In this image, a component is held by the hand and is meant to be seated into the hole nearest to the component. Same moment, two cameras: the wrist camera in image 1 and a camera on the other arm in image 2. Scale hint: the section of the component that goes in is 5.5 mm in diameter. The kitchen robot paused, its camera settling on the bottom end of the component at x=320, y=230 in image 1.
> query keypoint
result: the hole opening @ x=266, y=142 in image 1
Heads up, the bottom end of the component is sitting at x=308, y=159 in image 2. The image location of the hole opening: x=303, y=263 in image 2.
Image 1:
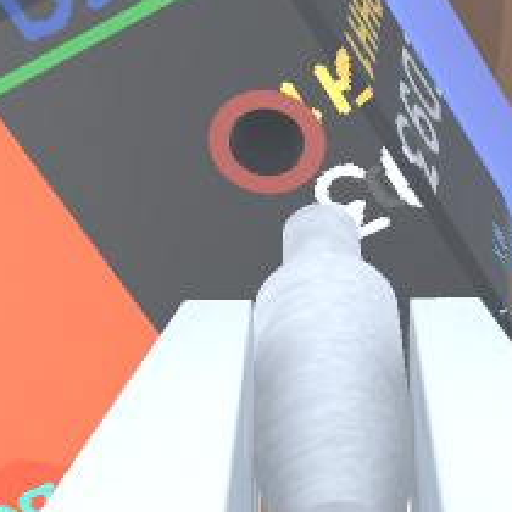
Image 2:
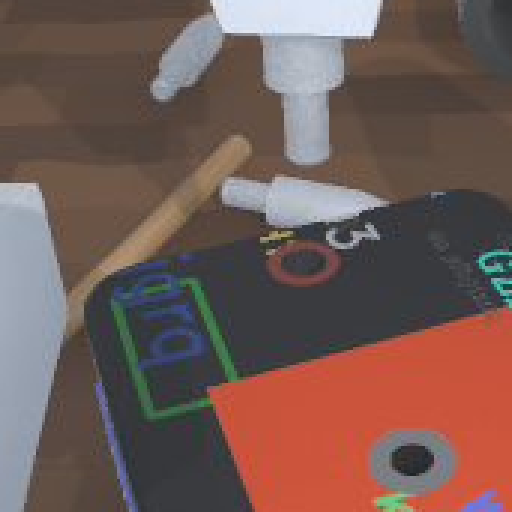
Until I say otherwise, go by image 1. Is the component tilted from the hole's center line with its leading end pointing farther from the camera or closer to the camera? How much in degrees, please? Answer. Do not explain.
2° farther
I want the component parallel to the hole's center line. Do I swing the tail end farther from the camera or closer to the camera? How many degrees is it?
2° farther
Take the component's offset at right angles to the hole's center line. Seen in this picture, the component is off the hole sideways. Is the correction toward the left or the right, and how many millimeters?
Toward the left, 5 mm
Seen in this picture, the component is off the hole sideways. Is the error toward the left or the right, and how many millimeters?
Toward the right, 5 mm
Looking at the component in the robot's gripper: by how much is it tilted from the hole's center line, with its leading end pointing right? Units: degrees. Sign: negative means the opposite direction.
-6
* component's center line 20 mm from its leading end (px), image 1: x=330, y=393
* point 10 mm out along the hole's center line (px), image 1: x=253, y=207
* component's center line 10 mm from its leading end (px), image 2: x=305, y=85
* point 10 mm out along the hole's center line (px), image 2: x=299, y=199
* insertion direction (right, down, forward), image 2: [0.03, 0.84, 0.54]
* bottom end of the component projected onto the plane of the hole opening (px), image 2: x=313, y=239
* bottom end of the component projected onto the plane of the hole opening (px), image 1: x=332, y=147
